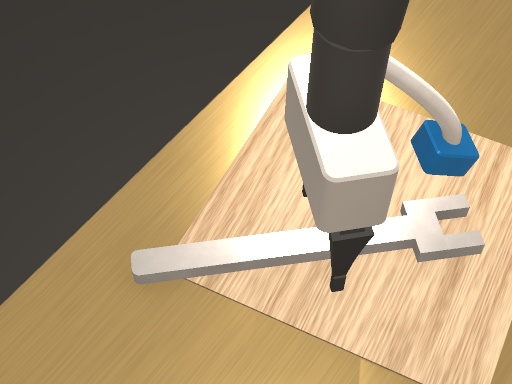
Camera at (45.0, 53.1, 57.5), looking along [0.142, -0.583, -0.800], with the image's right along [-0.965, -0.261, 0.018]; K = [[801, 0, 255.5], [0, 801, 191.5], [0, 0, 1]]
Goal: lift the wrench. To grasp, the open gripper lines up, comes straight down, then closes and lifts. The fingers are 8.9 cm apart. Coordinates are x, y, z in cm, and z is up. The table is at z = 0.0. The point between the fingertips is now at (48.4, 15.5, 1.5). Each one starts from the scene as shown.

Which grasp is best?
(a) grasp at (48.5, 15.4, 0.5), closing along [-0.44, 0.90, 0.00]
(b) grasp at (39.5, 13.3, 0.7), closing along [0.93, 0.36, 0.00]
(a)

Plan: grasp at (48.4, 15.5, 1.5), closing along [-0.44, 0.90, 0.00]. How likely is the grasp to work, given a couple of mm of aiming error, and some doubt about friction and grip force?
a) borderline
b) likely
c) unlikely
a

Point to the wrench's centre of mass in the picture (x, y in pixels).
(322, 243)

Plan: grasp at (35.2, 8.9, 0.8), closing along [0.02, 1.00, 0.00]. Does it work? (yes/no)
no

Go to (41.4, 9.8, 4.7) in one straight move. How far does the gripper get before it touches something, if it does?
All the way

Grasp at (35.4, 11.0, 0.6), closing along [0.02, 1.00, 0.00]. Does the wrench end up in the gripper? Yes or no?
No

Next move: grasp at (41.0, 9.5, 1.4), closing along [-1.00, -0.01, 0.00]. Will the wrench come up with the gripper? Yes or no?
No

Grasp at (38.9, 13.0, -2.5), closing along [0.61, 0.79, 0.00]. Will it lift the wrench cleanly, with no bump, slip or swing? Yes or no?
No

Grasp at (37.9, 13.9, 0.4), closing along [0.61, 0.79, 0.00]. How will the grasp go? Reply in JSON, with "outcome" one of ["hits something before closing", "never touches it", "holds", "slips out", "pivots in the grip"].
{"outcome": "pivots in the grip"}

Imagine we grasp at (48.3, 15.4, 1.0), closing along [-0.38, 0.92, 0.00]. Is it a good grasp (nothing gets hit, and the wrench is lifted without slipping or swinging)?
Yes.

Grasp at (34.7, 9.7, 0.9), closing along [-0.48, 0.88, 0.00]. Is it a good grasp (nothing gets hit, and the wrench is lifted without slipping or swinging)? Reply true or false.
false

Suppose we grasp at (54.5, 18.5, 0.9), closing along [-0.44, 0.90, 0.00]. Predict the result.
It swings in the fingers, since they grip too far from its center of mass.

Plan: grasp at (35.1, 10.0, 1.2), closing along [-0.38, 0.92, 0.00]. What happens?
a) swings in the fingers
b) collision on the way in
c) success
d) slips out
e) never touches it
e

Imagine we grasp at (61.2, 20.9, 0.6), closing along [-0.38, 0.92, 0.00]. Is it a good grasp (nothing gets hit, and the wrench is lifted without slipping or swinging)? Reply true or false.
false
